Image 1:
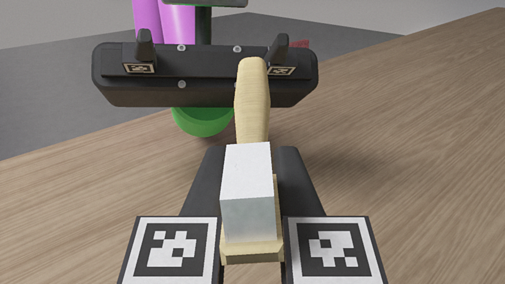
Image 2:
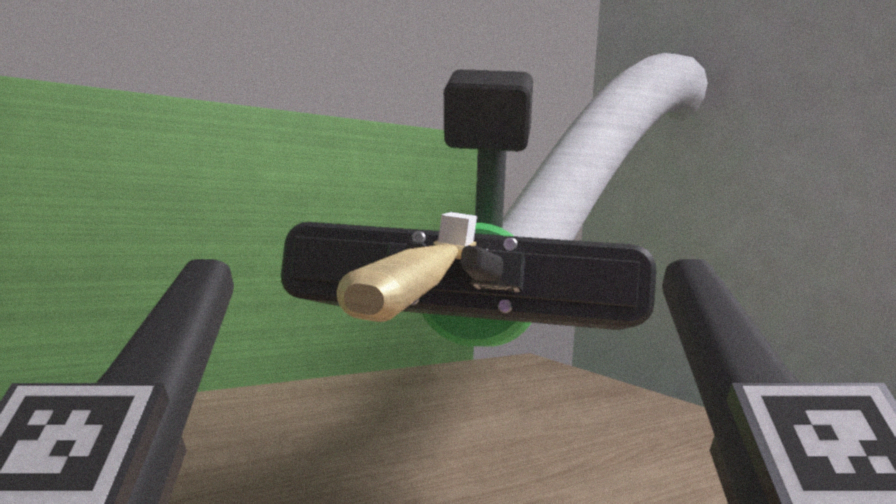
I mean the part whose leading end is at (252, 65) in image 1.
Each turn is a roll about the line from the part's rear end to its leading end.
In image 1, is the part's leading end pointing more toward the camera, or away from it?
Away

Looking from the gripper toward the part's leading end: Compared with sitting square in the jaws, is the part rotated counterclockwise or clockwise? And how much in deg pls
5 degrees counterclockwise

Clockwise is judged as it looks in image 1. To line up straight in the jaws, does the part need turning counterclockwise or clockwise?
Clockwise
